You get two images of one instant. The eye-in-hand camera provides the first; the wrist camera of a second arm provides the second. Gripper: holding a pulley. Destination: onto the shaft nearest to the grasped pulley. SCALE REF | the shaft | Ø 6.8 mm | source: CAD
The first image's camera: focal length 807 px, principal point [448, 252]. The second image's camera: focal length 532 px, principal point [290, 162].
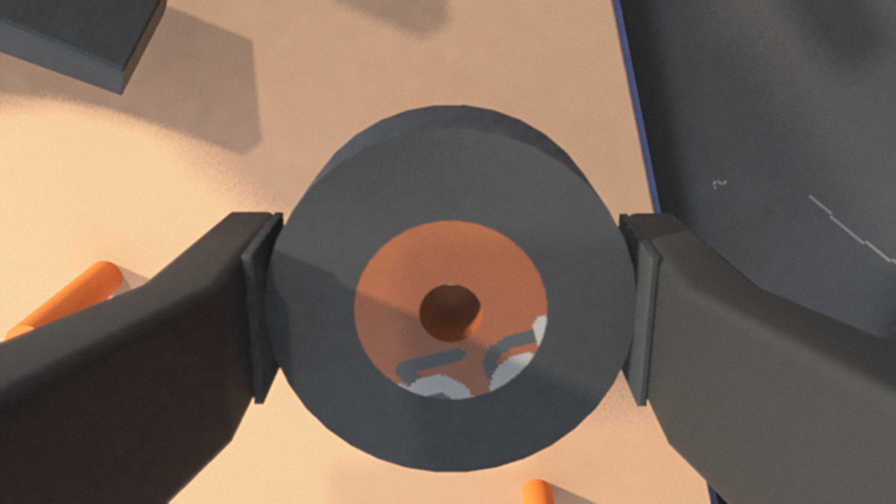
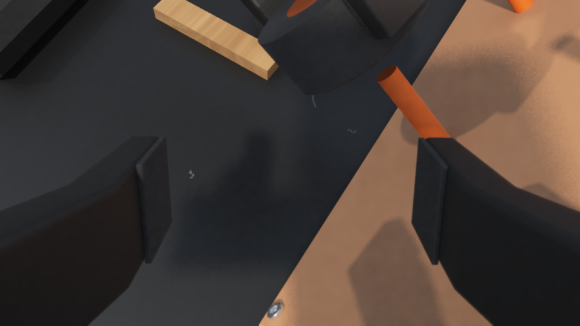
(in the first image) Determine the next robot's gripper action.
It's lined up and straight, so slide it straight on.
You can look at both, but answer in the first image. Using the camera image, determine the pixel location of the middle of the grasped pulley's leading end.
[450, 260]
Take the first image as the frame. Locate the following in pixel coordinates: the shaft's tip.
[451, 234]
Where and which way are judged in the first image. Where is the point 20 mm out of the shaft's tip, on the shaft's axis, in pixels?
[450, 280]
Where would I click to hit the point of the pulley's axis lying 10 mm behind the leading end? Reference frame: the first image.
[450, 285]
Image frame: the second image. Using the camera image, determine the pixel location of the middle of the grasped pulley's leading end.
[362, 42]
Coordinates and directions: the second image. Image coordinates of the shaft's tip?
[386, 73]
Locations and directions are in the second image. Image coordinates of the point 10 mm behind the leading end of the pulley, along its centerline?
[340, 14]
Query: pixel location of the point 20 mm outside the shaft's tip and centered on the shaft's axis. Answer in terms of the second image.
[344, 19]
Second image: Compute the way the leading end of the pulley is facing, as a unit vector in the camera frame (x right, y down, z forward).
[0.64, 0.67, 0.38]
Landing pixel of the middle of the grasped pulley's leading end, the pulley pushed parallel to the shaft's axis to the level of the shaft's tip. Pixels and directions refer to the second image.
[386, 73]
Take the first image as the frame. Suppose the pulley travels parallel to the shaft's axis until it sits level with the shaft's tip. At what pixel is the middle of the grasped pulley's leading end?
[451, 234]
